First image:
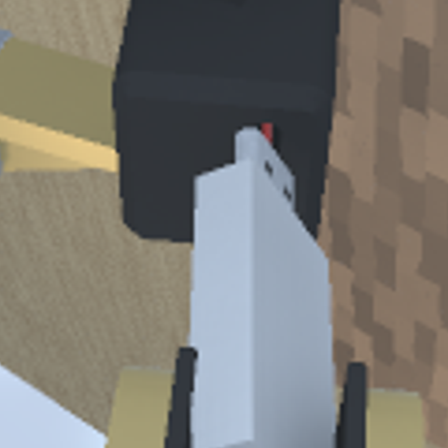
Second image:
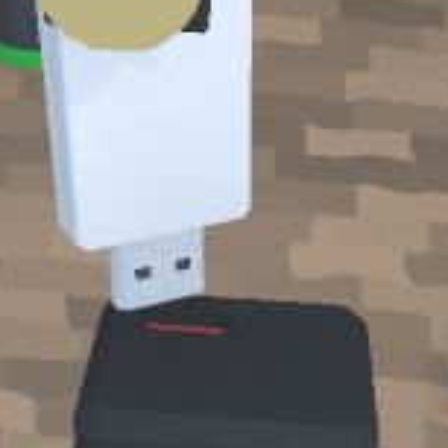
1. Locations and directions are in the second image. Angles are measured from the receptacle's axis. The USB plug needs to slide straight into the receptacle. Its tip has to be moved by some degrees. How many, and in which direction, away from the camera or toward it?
5 degrees, away from the camera.
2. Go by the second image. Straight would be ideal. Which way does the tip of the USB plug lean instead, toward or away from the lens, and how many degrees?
Toward the lens, 5°
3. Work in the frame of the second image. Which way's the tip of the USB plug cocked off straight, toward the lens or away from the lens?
Toward
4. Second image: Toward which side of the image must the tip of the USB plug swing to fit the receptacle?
Left
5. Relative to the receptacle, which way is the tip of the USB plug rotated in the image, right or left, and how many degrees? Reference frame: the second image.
Right, 3 degrees
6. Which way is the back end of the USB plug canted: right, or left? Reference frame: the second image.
It's canted left.
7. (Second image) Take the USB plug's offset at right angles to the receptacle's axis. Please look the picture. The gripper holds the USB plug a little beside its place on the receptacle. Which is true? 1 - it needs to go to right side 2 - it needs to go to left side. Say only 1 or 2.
1
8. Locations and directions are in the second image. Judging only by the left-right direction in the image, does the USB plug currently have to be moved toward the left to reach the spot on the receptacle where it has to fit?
No
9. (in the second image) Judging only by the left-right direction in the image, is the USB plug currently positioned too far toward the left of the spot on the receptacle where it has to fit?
Yes
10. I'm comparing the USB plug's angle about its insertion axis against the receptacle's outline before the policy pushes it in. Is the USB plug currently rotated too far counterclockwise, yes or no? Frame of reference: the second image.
Yes.
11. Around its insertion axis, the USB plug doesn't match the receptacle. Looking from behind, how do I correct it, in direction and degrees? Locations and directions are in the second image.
Clockwise by 29°
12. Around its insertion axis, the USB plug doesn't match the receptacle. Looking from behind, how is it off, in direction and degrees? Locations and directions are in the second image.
Counter-clockwise by 29°
